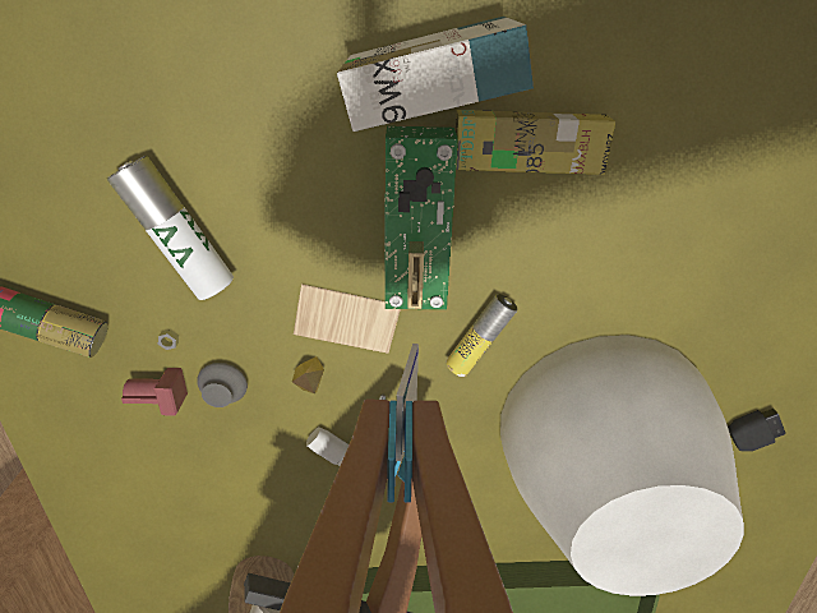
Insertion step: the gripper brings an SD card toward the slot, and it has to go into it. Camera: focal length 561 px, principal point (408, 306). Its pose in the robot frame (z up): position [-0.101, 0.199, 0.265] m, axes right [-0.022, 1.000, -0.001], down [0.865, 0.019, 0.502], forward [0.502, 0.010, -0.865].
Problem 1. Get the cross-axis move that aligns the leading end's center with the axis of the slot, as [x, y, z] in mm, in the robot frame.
[1.0, 1.1, 0.0]

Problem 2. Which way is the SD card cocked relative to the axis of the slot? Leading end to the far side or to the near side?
Far side

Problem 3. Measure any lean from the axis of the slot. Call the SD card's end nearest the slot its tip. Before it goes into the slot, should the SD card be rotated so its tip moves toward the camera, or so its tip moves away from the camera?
It should be rotated so its tip moves toward the camera.

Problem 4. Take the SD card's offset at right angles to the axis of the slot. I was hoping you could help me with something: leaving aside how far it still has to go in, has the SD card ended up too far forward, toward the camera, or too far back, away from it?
forward

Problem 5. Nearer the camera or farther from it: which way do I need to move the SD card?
Farther from it.

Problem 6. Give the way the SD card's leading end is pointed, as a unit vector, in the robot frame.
[0.09, 0.16, -0.98]

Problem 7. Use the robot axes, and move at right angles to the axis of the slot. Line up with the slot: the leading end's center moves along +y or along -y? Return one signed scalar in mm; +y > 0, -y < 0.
+1

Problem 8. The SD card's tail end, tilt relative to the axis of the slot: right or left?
Left

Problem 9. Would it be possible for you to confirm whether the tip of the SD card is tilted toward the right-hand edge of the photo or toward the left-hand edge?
It is tilted toward the right-hand edge.
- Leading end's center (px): (414, 373)
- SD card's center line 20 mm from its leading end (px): (405, 406)
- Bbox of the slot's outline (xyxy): [412, 257, 419, 305]
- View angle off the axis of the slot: 28 degrees
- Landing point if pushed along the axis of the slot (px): (413, 280)
